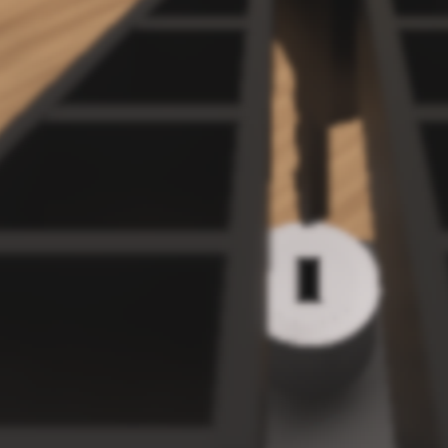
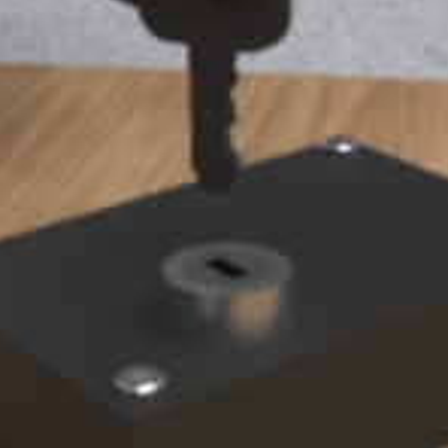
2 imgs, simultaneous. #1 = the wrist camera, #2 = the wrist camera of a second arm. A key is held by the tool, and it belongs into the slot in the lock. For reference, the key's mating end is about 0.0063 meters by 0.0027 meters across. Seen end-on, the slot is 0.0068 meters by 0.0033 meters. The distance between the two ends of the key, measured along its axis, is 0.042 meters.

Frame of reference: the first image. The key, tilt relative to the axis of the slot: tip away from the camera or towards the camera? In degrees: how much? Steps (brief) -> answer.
If it were straight, the key would be seen about 46° from end-on
It's seen about 45° from end-on
Its back end leans 46 - 45 = 1° towards the camera, so its tip points away from the camera
So: Away, 1°

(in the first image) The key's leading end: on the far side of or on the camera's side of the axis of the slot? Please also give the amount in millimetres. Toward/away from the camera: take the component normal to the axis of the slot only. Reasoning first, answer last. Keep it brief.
The first image: tip at [310, 220], slot at [308, 280]
The second image: tip at [217, 192], slot at [226, 268]
Let g be the gap along the axis, d the offset away from the first image's camera, and s the offset to the right in the first image
s ≈ 0.1 mm
In the first image it looks 6.1 mm out along the axis: 0.69 g + 0.72 d = 6.1
In the second image it looks 9.9 mm out along the axis: 0.92 g - 0.33 d - 0.23 s = 9.9
Solving: g = 10.3 mm, d = -1.4 mm
So: Camera's side, 1.4 mm

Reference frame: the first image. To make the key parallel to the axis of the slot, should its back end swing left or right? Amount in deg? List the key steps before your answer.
Tip at [310, 220]
20 mm back along its center line: [311, 78]
If it were straight, that would be at [314, 75]
The difference has a component of 3.1 px left
At about 8.63 px/mm, that's 3.1 / 8.63 = 0.4 mm
Its back end leans asin(0.4 / 20) = 1° that way, so its tip points right
So: Right, 1°

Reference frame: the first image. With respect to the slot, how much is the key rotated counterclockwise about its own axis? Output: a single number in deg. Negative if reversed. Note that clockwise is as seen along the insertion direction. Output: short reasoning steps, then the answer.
Across its tip, its midline runs from [299, 223] to [321, 216]
Matched to the slot, that would run from [299, 220] to [321, 220]
So it's rolled about 19° counterclockwise
So: 19

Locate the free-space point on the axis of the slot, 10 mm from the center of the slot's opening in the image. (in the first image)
[310, 212]

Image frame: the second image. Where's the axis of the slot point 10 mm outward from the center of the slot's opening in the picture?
[224, 197]

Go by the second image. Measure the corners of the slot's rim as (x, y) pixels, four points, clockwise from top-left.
[201, 263], [220, 257], [252, 273], [233, 279]

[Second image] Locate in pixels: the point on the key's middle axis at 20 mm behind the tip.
[213, 44]

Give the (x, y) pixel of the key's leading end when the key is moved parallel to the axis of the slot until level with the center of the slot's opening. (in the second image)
[219, 264]

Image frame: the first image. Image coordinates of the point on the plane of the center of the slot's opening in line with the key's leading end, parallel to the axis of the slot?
[308, 290]

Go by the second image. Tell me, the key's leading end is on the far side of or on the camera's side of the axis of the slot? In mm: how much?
Far side, 1.2 mm
